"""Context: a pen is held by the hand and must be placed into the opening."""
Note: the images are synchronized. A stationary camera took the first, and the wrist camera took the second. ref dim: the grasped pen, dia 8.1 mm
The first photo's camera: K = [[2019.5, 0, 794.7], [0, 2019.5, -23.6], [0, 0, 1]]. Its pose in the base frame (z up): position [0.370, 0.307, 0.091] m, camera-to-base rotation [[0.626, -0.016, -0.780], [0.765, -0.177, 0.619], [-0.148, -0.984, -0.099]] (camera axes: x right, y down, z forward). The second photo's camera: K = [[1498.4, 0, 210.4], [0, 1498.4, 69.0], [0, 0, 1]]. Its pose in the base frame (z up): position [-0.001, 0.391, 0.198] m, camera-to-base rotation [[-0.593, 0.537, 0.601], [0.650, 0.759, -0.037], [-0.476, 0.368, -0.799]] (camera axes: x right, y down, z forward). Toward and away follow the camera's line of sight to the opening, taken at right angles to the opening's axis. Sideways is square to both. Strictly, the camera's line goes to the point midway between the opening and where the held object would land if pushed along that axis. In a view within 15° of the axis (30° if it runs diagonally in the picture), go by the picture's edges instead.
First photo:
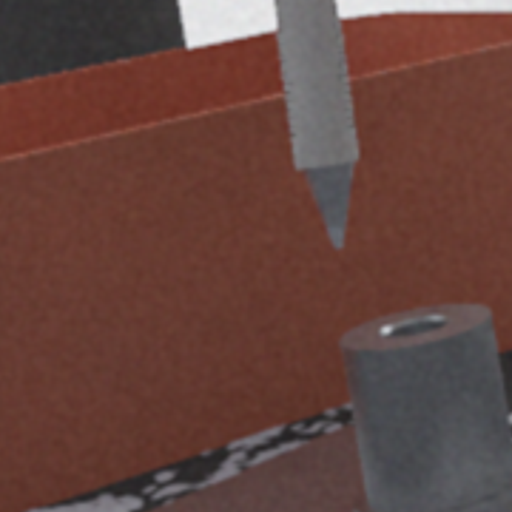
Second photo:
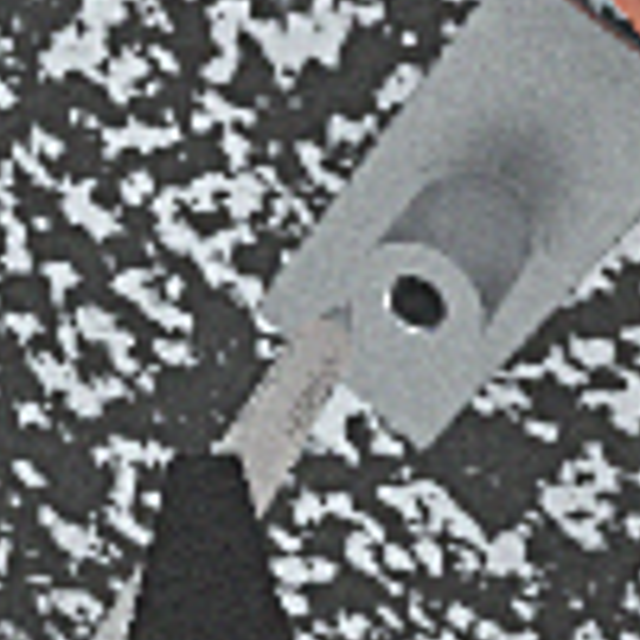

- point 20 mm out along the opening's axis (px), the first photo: (390, 180)
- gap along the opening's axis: 0.0127 m
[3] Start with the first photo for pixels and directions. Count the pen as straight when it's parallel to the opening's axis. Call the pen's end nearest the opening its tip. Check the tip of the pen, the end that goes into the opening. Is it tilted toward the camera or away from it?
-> Toward the camera
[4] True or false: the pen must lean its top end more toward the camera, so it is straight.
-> True
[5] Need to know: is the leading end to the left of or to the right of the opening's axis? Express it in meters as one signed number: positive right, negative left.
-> -0.0080
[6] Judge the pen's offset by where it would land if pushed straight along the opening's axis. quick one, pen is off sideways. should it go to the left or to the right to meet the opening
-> to the right
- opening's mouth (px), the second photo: (415, 304)
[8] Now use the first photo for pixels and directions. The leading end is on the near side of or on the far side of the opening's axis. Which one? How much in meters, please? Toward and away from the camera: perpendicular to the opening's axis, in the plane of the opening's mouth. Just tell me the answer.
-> 0.0017 m to the near side
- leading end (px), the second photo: (351, 300)
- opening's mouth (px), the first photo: (415, 326)
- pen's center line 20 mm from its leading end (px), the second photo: (300, 383)
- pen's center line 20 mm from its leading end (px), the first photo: (318, 96)
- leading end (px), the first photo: (338, 247)
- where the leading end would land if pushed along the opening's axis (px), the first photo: (355, 341)
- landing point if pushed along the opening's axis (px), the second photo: (387, 255)
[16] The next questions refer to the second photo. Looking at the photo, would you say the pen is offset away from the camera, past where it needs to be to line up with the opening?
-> No
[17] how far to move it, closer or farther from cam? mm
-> farther, 3.8 mm
